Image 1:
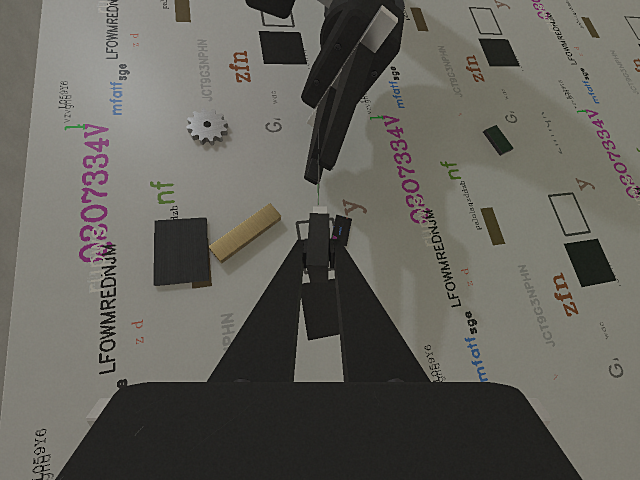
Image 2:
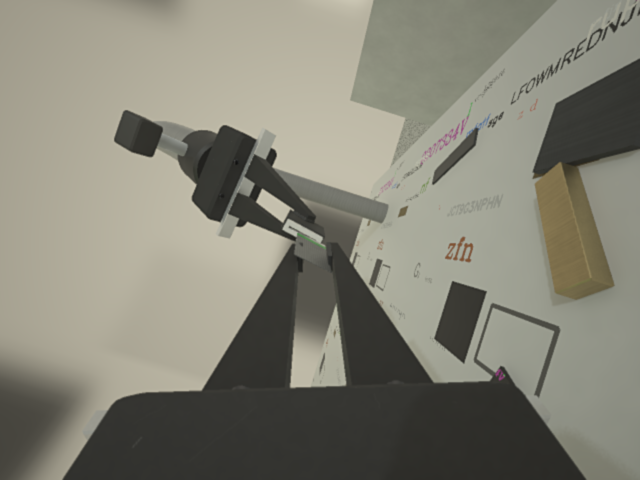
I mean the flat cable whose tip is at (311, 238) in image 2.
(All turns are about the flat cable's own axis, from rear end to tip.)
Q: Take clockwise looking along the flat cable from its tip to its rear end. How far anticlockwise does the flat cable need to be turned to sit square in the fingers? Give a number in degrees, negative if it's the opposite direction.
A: -30
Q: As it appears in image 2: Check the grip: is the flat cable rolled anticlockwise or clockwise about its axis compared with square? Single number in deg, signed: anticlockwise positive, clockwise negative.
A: -30
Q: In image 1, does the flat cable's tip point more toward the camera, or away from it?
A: toward
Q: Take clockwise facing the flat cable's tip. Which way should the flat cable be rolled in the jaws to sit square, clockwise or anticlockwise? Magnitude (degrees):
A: clockwise, 30°
